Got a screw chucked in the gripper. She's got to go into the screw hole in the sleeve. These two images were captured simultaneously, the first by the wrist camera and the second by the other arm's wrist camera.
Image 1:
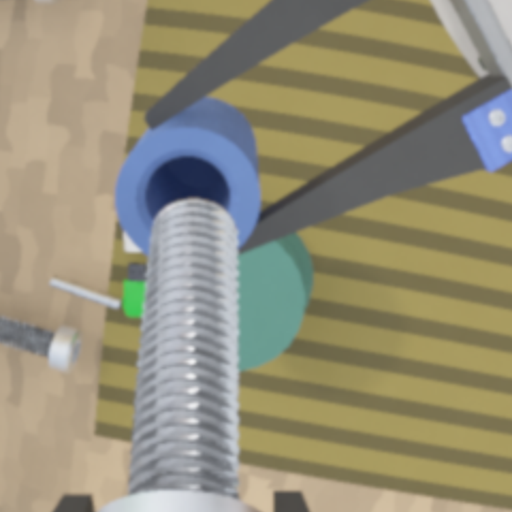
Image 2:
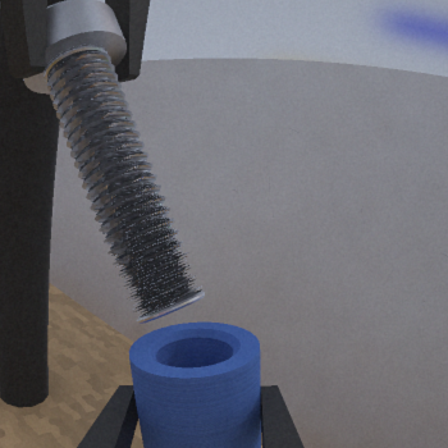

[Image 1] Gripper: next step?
Swing the screw's tail end 7° to the left and 23° nearer to the camera, pivoting on its tip. Shift the screw 3.4 mm to the left and 3.9 mm nearer to the camera. Then slide it straight in.
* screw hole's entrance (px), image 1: [187, 199]
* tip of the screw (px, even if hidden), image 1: [194, 230]
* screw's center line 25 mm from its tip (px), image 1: [190, 310]
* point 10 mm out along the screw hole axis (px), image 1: [183, 210]
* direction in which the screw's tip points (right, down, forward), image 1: [-0.02, -0.79, 0.62]
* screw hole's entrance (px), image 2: [194, 346]
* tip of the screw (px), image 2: [172, 310]
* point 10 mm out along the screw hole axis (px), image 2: [191, 311]
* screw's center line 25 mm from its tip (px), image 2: [135, 222]
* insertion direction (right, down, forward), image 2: [0.03, 0.95, 0.32]
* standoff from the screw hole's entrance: 10.4 mm
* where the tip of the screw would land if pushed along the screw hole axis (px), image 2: [175, 346]
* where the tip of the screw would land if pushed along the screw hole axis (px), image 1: [197, 217]
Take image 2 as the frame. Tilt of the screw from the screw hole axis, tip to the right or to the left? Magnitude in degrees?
right, 19°
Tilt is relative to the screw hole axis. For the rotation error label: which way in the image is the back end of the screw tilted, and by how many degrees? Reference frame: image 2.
Left, 19°
